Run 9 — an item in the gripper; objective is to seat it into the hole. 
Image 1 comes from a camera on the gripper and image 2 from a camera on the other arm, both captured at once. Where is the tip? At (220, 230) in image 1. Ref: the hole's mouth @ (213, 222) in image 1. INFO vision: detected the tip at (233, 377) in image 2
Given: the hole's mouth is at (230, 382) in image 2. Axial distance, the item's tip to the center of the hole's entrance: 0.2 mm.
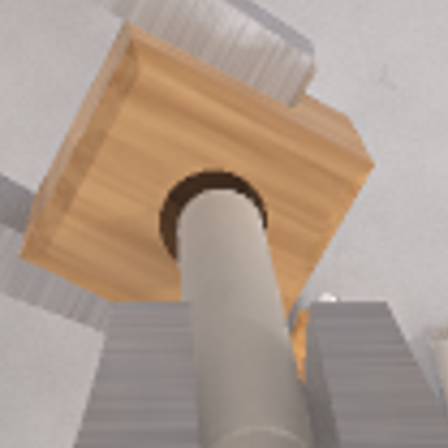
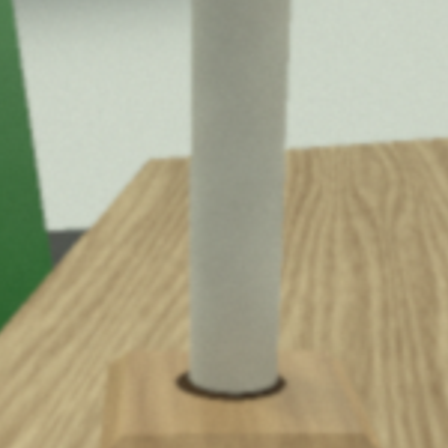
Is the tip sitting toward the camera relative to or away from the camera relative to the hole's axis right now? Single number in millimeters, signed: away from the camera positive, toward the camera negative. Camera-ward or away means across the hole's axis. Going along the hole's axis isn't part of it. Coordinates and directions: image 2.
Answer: 1.2
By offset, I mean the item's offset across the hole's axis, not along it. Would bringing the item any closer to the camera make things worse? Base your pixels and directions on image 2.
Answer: No
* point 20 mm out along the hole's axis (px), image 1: (220, 277)
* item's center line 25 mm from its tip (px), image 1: (230, 301)
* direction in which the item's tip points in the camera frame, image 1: [-0.02, -0.35, 0.94]
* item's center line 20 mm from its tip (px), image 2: (237, 194)
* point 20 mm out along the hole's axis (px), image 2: (234, 197)
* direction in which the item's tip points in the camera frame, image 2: [-0.01, 0.90, 0.43]
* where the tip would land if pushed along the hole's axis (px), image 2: (233, 378)
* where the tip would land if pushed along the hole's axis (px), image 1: (220, 230)
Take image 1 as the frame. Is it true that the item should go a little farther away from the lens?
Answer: No
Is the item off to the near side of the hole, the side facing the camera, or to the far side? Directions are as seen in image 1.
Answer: far
